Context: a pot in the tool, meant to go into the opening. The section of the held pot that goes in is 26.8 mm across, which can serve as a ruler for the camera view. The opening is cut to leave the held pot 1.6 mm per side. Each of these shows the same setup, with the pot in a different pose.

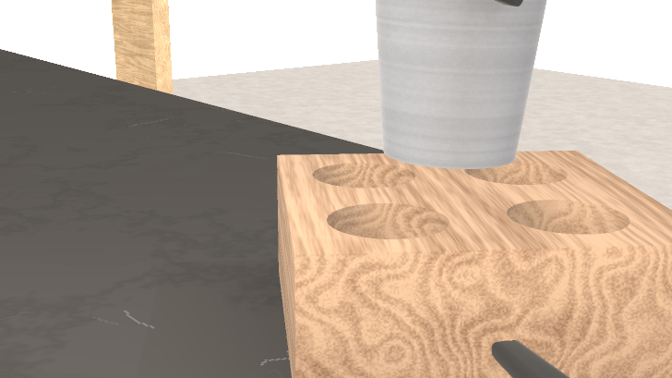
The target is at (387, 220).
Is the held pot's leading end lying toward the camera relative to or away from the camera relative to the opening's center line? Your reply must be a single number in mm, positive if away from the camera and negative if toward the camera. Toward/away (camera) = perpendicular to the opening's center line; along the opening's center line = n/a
-30

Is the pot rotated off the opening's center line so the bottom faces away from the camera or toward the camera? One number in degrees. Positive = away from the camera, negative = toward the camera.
-1

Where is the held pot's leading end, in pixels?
(448, 153)

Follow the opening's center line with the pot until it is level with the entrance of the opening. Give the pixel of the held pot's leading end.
(443, 263)

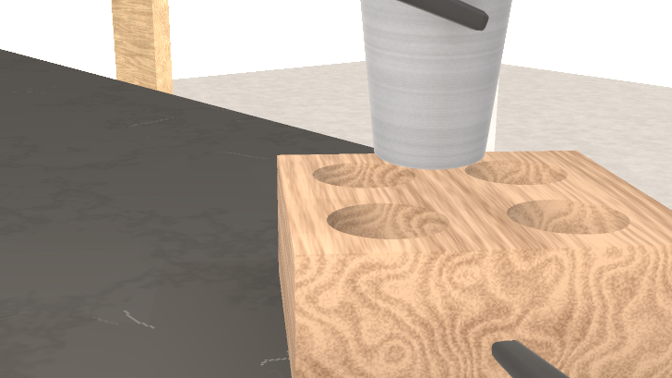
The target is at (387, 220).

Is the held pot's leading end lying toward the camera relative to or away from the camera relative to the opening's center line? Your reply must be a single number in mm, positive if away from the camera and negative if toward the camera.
3

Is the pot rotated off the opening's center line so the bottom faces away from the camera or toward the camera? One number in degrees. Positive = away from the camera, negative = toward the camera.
6

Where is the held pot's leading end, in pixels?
(429, 150)

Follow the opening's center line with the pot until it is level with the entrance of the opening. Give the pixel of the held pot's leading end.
(426, 217)

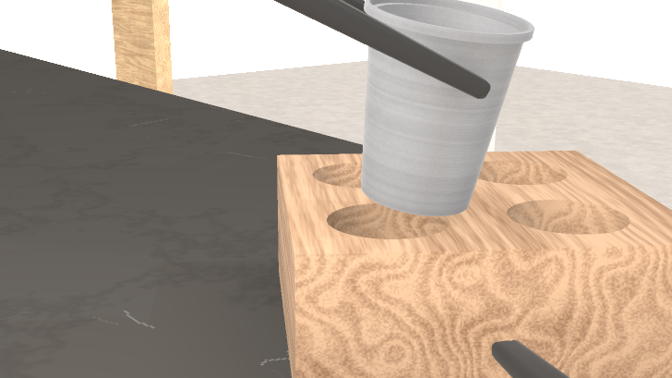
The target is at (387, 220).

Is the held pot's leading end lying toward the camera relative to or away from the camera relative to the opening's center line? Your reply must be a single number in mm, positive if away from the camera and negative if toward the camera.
2

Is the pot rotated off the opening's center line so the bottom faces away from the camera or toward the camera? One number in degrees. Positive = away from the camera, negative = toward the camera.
6

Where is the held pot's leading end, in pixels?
(414, 193)

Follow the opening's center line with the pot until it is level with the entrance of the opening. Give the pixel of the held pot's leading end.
(414, 218)

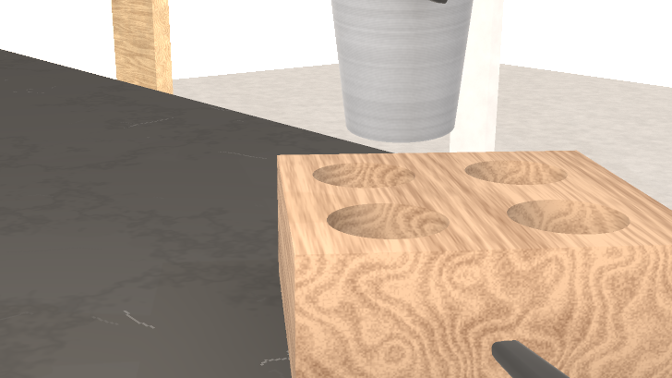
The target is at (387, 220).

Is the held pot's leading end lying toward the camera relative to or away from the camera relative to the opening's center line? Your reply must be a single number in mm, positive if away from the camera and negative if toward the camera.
9

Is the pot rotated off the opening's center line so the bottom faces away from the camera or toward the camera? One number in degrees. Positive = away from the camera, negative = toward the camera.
8

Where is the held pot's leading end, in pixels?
(400, 124)

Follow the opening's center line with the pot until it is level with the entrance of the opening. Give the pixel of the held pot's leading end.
(397, 209)

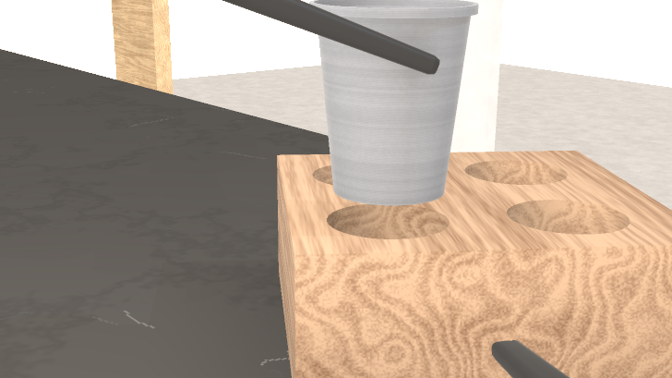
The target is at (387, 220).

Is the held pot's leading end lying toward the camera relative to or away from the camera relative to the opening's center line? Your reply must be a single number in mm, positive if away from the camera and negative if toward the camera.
0

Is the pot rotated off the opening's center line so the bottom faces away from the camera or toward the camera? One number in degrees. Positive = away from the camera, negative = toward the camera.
0

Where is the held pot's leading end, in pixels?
(388, 190)

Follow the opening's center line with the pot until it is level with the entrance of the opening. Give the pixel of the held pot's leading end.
(387, 220)

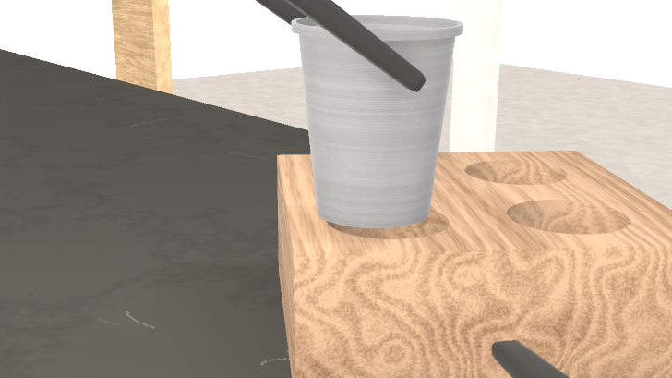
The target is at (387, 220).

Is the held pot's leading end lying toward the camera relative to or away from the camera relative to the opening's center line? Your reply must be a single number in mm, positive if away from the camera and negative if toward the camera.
-5

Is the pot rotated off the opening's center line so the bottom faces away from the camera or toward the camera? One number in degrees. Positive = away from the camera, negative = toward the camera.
0

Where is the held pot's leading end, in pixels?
(373, 211)

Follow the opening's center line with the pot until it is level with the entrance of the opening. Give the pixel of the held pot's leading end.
(372, 226)

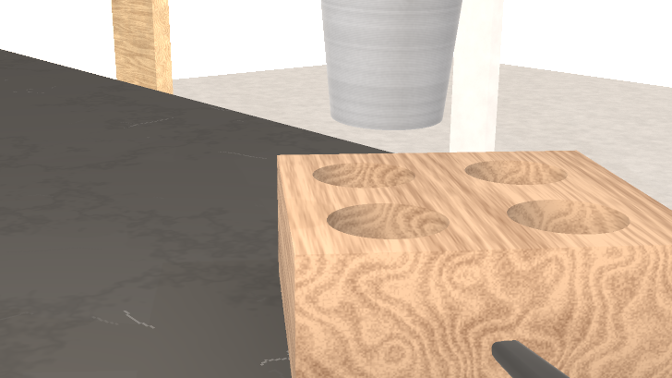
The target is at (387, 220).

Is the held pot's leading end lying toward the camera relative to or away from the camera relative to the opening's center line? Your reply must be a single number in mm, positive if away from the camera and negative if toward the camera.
3

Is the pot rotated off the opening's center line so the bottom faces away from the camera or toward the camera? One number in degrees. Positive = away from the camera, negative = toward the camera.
3

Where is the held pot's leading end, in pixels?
(386, 115)

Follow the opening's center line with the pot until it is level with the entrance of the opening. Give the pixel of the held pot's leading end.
(384, 216)

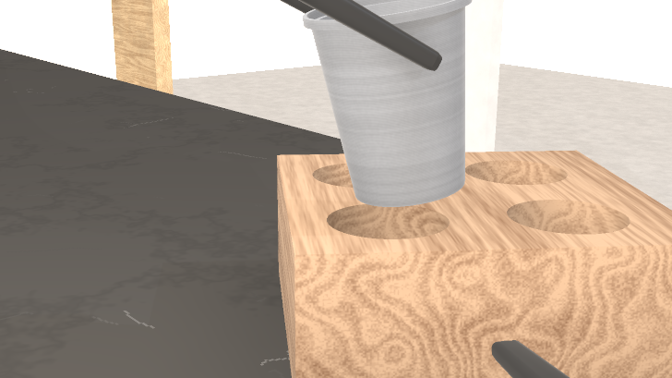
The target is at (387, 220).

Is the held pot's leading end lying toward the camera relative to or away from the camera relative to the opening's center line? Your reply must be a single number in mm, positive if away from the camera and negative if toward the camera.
1

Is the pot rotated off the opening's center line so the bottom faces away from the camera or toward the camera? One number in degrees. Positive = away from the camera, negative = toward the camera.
4

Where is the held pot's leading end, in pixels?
(409, 187)

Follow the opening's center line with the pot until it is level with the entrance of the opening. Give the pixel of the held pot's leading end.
(408, 219)
